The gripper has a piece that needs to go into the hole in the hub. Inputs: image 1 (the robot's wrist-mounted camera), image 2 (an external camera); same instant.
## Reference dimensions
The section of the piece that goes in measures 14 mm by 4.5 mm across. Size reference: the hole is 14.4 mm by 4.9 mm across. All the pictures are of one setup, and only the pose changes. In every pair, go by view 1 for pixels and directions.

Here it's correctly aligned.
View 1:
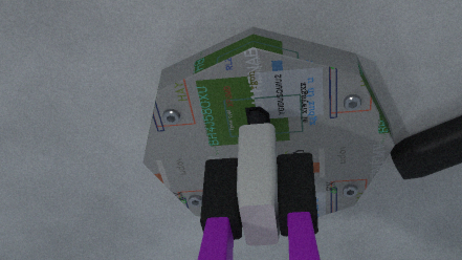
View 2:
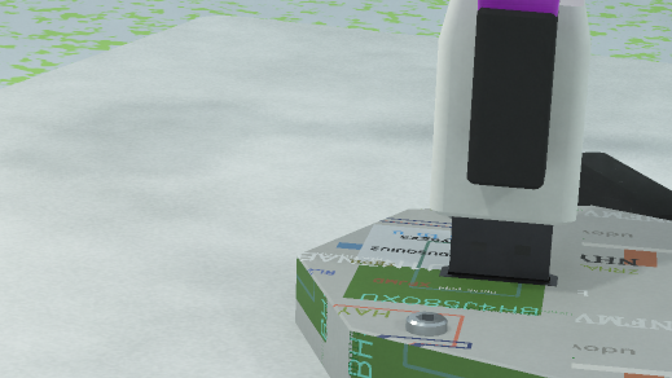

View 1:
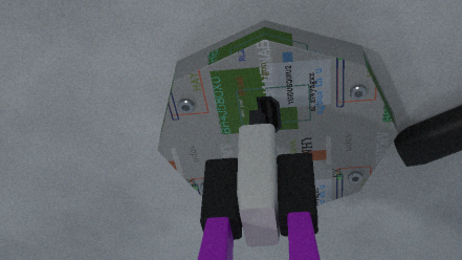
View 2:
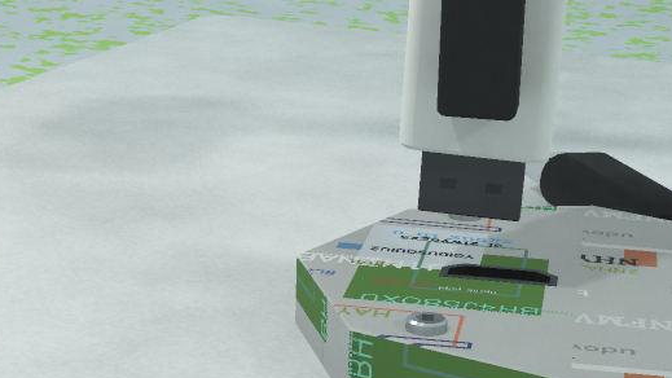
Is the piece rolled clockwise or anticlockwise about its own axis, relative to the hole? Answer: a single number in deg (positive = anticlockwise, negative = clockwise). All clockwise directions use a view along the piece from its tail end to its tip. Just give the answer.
0
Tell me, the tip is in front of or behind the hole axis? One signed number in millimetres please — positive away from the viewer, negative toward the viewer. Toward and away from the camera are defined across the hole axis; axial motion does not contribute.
-4
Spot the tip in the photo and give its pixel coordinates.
[259, 126]
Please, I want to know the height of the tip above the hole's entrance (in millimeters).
9

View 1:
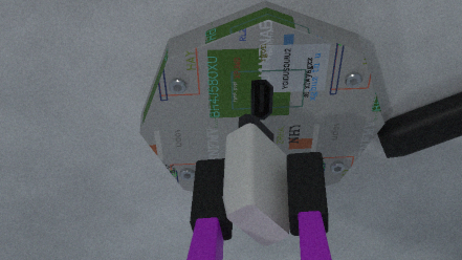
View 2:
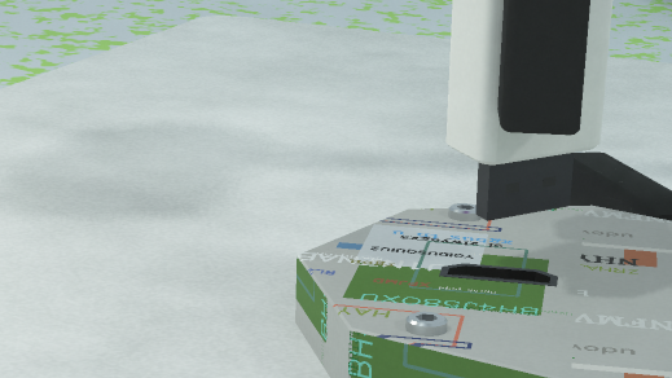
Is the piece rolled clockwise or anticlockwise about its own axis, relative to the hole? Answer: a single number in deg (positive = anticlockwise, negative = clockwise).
39
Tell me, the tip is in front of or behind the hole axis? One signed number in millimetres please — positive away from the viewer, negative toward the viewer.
2
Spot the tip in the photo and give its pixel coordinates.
[258, 127]
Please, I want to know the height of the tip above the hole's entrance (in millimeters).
10

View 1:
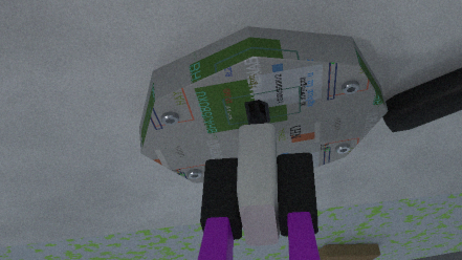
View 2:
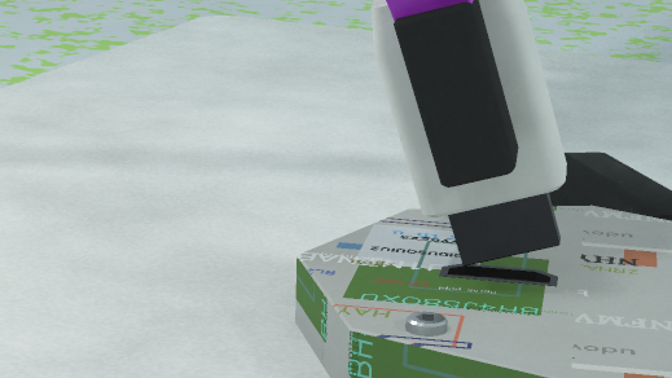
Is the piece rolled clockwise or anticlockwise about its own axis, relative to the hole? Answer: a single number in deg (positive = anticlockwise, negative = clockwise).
0
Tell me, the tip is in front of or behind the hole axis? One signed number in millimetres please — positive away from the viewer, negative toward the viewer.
2
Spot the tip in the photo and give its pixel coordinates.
[259, 127]
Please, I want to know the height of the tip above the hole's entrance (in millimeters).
4

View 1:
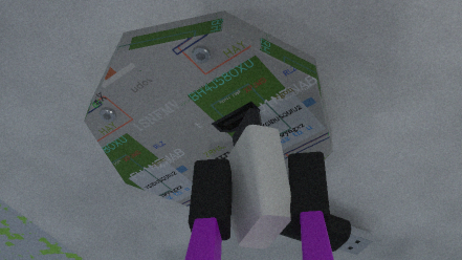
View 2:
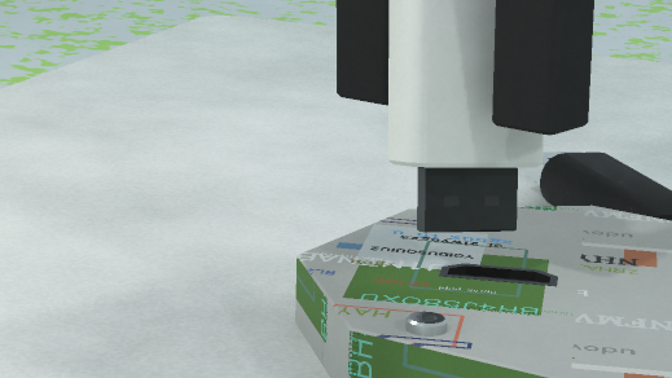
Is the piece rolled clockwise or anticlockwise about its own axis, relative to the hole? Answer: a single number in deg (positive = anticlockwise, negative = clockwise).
29
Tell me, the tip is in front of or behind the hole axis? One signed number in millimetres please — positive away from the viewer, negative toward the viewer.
-5
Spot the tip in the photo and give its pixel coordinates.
[247, 123]
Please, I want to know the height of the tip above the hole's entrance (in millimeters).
6

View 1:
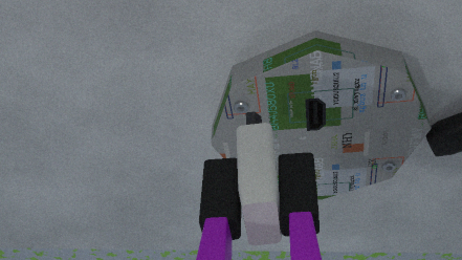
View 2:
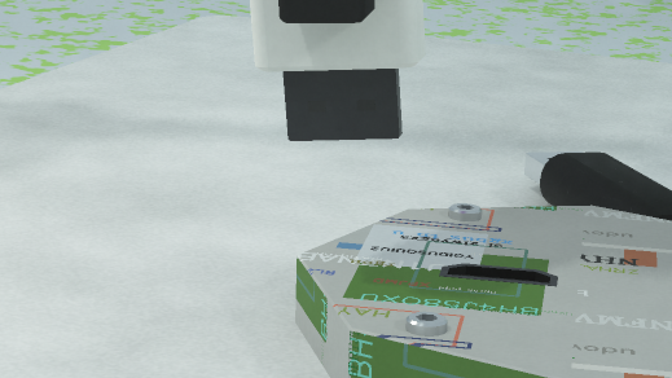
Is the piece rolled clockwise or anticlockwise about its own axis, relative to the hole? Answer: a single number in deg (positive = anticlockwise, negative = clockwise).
0
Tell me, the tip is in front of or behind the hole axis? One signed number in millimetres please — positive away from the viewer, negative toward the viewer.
-19
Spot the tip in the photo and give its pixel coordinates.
[255, 128]
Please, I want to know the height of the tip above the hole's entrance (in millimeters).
22
